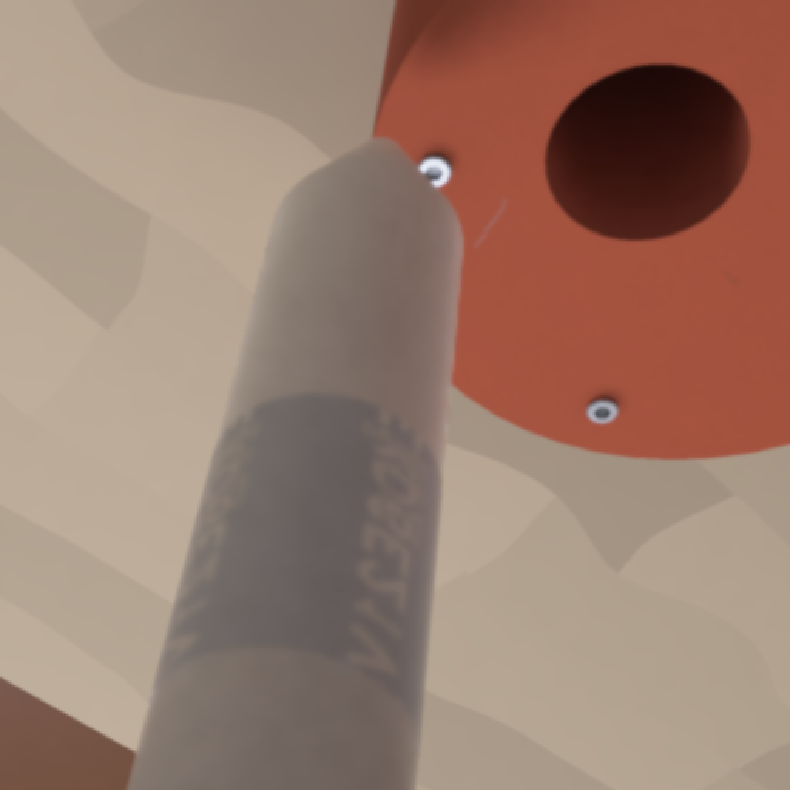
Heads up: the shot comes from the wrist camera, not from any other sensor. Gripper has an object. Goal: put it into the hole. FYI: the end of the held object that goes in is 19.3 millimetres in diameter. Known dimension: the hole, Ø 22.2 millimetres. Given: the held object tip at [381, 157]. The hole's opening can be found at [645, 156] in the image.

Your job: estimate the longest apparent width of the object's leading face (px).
45
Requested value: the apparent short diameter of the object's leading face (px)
40
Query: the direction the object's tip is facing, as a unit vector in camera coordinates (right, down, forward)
[0.16, -0.72, 0.68]
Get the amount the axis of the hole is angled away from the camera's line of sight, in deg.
31
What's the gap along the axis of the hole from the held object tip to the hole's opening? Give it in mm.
10.4 mm
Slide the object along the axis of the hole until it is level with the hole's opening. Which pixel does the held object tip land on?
[389, 108]
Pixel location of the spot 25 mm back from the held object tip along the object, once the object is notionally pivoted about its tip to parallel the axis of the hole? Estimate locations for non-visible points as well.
[358, 297]
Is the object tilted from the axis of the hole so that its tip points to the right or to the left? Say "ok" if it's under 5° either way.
ok
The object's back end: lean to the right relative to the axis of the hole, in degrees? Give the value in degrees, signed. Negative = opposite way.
0
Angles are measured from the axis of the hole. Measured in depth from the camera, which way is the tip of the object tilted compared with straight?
Away from the camera
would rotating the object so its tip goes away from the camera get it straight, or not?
no
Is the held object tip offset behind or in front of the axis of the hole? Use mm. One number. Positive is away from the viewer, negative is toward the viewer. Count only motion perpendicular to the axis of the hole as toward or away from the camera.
-6.5
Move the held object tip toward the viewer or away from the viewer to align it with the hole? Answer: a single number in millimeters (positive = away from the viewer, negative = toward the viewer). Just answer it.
6.5
